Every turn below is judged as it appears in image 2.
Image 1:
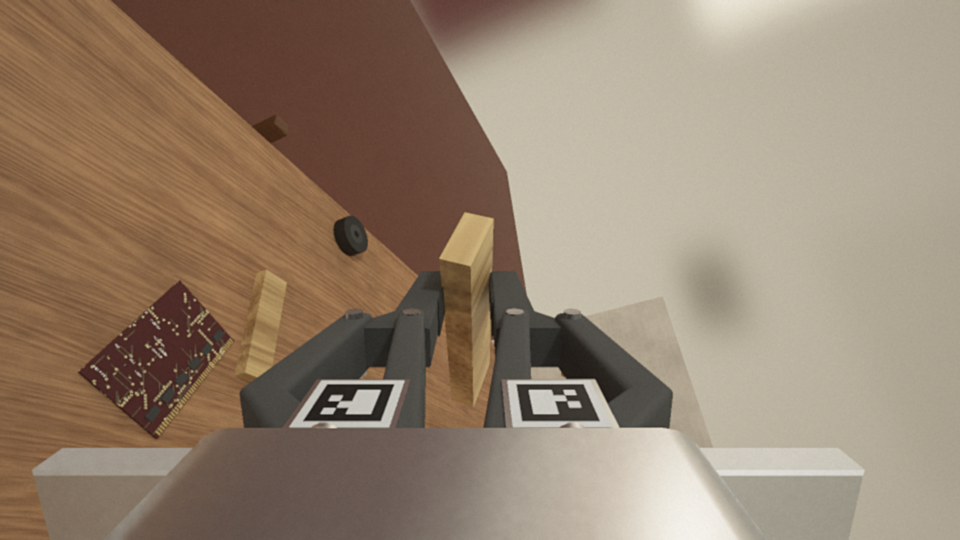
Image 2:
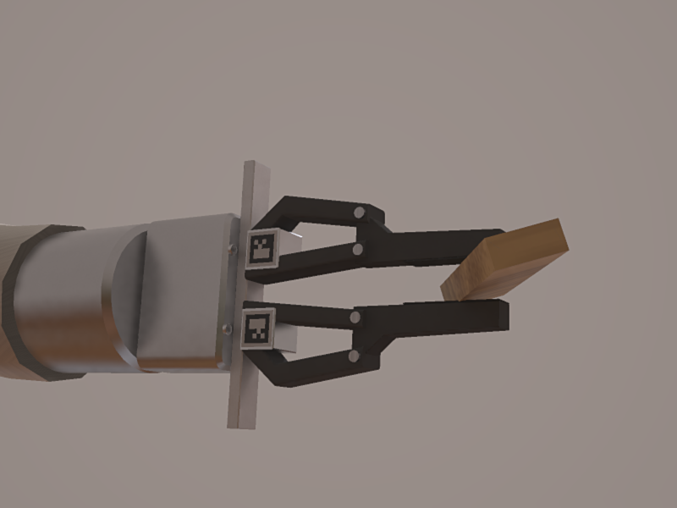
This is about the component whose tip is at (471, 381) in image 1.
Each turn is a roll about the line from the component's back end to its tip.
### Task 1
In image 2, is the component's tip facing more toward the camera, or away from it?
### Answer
toward

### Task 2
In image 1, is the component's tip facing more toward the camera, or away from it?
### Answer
away

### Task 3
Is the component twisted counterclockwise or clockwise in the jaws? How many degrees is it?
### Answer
18° counterclockwise
